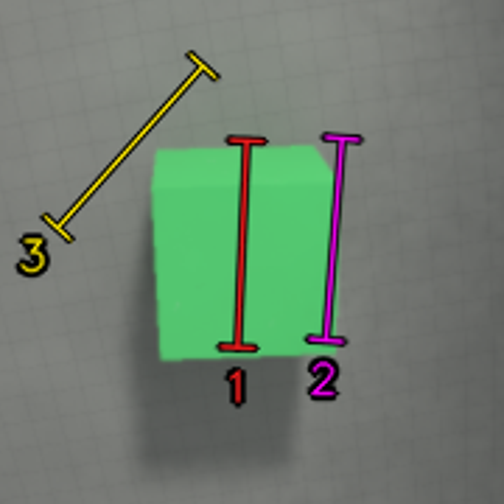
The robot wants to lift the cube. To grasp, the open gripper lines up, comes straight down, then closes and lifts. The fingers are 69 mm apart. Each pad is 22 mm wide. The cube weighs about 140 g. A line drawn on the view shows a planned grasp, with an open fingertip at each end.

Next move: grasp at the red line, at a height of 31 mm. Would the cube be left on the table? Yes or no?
No
